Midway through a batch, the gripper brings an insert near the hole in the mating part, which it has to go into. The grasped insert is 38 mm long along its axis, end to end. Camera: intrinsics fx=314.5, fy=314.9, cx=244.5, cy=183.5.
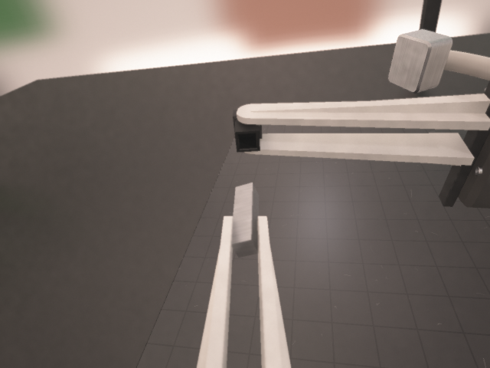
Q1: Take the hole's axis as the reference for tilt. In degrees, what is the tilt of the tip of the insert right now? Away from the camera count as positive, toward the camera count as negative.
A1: +2°
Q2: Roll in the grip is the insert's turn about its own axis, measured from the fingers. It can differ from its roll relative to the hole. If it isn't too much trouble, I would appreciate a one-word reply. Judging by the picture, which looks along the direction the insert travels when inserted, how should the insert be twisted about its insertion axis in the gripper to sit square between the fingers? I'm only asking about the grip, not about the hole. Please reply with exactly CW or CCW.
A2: CW
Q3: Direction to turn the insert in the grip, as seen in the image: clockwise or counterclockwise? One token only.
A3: clockwise
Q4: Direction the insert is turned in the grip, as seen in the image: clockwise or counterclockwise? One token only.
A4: counterclockwise
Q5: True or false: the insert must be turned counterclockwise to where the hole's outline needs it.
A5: False
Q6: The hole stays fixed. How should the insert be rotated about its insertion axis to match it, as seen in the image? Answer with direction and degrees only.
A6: clockwise 17 degrees
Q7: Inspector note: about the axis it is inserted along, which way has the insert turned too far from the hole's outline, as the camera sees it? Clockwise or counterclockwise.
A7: counterclockwise
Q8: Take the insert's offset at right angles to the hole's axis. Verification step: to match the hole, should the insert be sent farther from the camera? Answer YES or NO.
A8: NO
